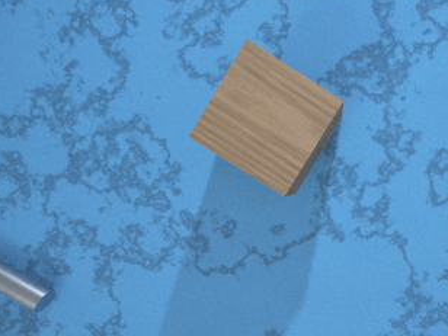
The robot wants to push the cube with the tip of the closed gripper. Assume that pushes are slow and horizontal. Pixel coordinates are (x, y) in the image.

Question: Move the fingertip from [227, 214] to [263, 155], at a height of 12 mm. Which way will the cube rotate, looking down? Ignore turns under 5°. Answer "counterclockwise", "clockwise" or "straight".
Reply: straight
